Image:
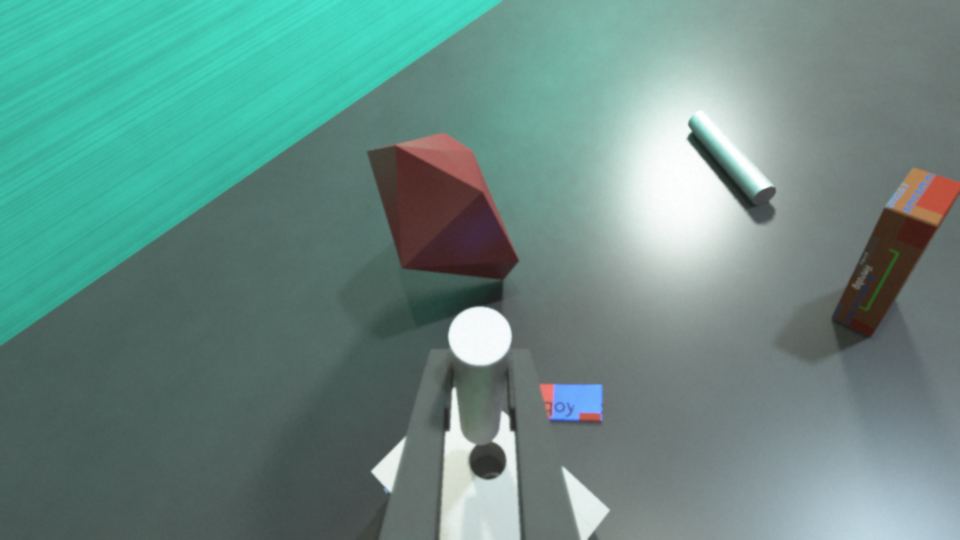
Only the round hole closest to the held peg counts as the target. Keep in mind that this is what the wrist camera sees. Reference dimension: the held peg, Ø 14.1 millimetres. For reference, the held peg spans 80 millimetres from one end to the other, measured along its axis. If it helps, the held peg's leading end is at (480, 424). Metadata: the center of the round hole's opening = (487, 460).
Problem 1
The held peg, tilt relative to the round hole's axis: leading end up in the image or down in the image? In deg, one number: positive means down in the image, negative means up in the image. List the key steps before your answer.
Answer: Leading end at (480, 424)
50 mm back along its center line: (480, 377)
If it were straight, that would be at (480, 377)
The difference has a component of 0.0 px up in the image
At about 3.52 px/mm, that's 0.0 / 3.52 = 0.0 mm
Its back end leans asin(0.0 / 50) = 0° that way
=> 0
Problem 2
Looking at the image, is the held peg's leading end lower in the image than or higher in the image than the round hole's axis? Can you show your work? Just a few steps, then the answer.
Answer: Leading end at (480, 424), round hole at (487, 460)
Gap along the axis ≈ 26.5 mm
Pushed straight in, it lands at (480, 441)
Its miss has a component of 18.3 px up in the image
Scale that way ≈ 2.66 px/mm
Offset = 18.3 / 2.66 = 6.9 mm
=> higher
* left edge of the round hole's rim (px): (468, 460)
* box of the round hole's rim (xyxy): [468, 440, 506, 479]
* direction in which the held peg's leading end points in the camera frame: [0.00, 0.49, 0.87]
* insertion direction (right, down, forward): [0.00, 0.49, 0.87]
